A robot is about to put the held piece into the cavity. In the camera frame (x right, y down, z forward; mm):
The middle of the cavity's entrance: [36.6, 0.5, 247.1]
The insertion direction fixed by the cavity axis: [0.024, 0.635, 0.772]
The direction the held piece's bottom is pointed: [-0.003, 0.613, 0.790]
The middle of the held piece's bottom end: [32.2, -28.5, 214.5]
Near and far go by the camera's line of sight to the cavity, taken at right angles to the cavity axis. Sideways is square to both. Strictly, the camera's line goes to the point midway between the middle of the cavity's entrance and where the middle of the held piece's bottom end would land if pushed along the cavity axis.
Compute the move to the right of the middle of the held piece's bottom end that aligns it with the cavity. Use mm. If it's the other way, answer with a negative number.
4
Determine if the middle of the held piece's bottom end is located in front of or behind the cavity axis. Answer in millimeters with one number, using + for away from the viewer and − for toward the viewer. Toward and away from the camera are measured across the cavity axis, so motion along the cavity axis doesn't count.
1
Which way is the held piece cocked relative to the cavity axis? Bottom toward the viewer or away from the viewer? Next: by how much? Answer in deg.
Away, 1.3 degrees
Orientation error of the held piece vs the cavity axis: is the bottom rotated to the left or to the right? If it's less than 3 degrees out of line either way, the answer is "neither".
neither
